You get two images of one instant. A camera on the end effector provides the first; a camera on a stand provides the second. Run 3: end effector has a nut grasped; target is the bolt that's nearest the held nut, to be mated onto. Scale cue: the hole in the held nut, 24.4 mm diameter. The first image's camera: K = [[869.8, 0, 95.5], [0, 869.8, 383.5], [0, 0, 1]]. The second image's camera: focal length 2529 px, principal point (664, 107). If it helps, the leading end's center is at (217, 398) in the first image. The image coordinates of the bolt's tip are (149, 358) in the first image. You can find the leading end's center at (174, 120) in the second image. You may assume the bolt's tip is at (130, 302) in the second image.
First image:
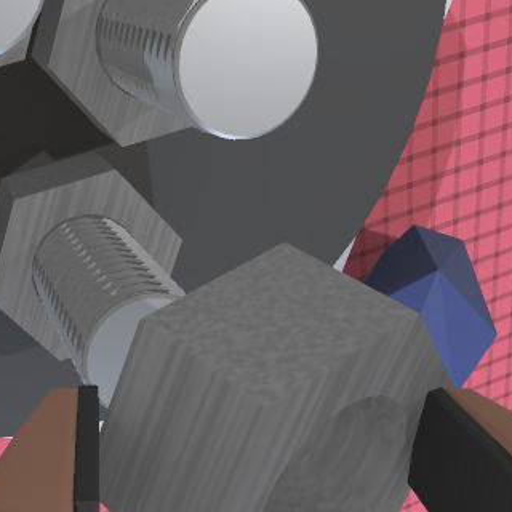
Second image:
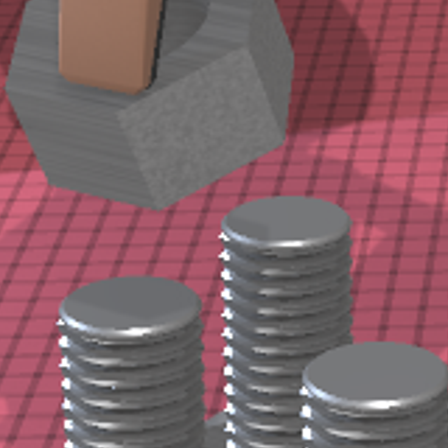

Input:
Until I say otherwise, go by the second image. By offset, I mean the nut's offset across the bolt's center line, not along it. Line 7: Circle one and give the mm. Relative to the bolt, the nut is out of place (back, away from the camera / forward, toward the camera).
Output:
Forward, toward the camera, 3.0 mm
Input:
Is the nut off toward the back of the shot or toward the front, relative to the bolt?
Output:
Toward the front
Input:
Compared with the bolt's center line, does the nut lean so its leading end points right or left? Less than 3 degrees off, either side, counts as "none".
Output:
right
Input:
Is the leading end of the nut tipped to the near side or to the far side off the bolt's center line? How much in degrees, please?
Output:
far side, 17 degrees
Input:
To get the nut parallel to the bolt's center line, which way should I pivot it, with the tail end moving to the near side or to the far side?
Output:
far side
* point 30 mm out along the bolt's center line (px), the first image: (210, 445)
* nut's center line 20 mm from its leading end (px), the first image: (331, 484)
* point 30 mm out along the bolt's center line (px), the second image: (122, 132)
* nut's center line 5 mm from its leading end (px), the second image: (164, 97)
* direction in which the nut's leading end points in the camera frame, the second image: [0.19, 0.75, 0.63]
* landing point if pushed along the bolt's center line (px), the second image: (181, 306)
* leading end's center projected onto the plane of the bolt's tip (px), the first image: (147, 310)
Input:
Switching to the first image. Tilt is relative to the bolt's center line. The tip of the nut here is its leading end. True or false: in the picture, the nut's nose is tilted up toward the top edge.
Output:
True
